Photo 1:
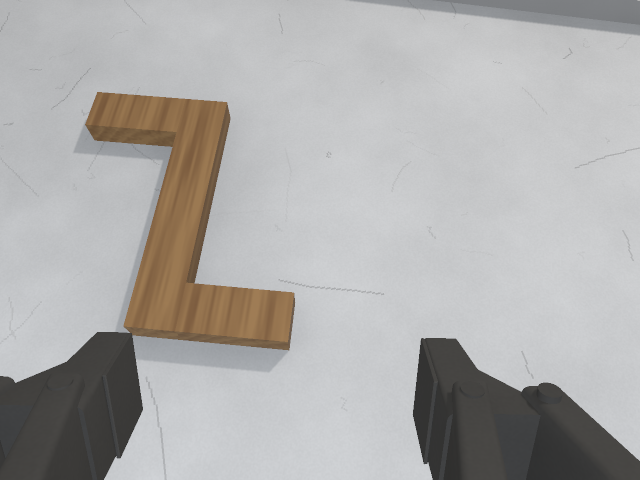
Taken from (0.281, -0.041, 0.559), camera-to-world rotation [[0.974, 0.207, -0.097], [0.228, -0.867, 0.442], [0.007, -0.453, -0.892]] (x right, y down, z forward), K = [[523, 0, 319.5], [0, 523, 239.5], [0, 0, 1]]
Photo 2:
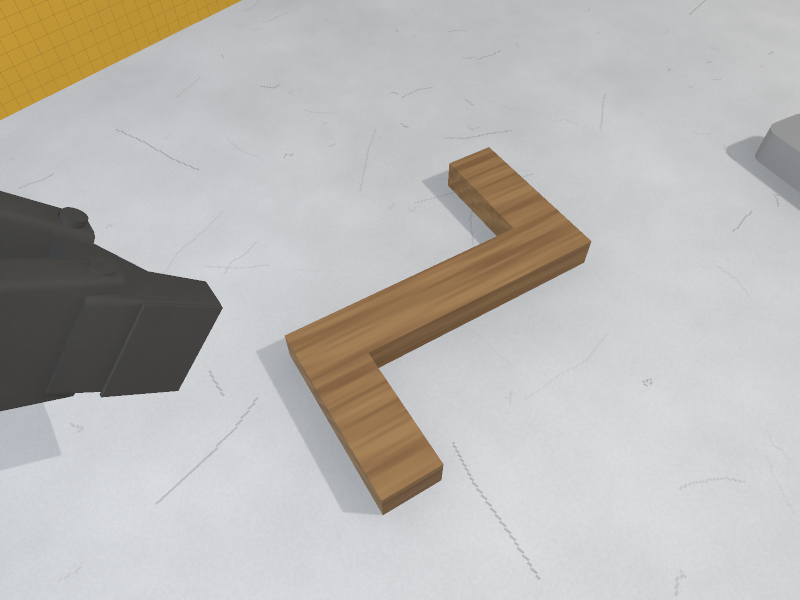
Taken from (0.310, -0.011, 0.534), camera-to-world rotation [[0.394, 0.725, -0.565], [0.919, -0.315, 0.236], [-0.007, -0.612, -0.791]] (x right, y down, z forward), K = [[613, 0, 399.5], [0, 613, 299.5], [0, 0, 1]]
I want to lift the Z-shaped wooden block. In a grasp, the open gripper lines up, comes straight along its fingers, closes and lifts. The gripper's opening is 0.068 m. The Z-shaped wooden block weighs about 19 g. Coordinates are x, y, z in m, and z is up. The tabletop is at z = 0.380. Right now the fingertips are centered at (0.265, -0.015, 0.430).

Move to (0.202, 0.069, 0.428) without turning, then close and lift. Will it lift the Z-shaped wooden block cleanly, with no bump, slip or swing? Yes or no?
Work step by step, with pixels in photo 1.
Open fingertips: (59, 82) and (264, 86)
Their height above the table: 0.048 m
Way in: clear.
Between the pads: nothing. They close 0.037 m to the side of it.
Answer: No
